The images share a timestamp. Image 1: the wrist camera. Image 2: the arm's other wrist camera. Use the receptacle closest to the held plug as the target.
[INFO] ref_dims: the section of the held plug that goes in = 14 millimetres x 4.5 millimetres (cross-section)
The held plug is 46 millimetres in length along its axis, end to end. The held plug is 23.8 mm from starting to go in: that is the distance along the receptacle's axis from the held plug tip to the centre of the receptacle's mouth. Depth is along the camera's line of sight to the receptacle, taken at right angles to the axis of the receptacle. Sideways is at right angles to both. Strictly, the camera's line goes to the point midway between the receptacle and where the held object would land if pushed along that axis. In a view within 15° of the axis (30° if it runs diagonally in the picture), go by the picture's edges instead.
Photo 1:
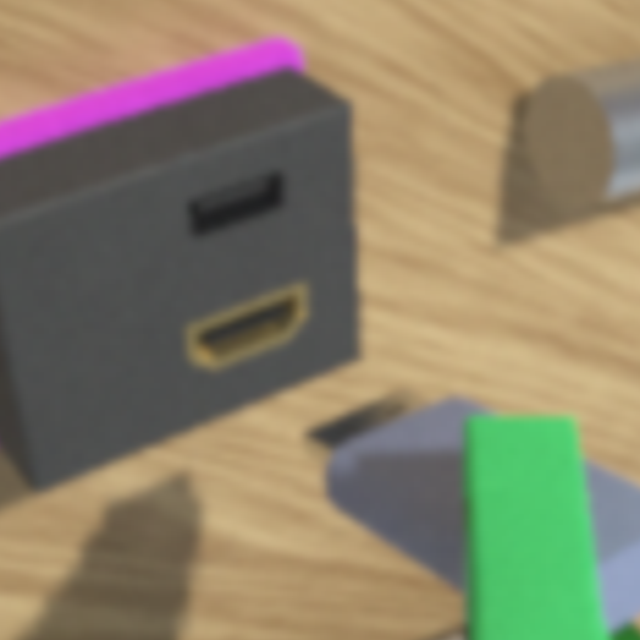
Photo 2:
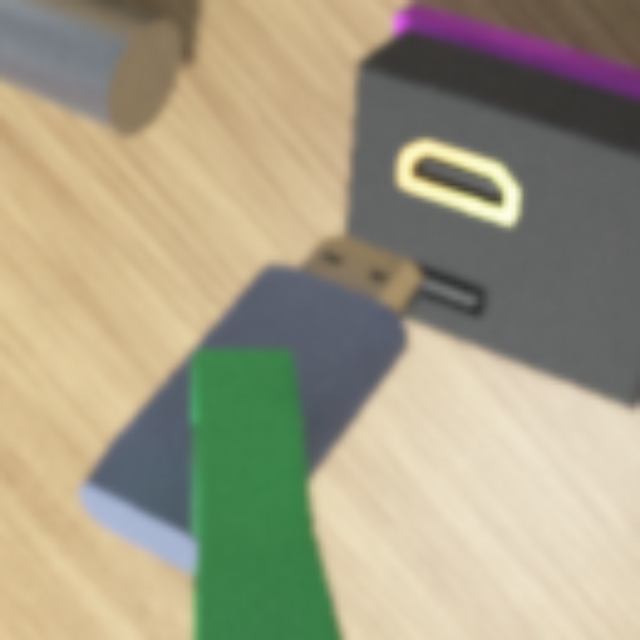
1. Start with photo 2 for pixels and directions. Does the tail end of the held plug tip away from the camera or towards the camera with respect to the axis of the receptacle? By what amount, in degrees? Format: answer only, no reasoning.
away, 11°

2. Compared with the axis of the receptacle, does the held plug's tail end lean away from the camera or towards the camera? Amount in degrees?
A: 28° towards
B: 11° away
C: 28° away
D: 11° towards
B

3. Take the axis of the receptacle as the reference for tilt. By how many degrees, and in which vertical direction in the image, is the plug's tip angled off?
6° up
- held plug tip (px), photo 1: (355, 426)
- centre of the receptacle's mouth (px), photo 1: (248, 329)
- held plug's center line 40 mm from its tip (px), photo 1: (587, 559)
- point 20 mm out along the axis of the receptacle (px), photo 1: (336, 408)
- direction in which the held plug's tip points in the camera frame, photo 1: [-0.57, -0.28, 0.77]
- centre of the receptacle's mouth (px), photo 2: (458, 179)
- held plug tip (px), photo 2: (373, 258)
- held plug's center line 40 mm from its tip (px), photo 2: (183, 494)
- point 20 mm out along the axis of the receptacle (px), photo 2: (388, 245)
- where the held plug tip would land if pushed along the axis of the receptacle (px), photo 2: (458, 177)
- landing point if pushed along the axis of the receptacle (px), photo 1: (248, 331)
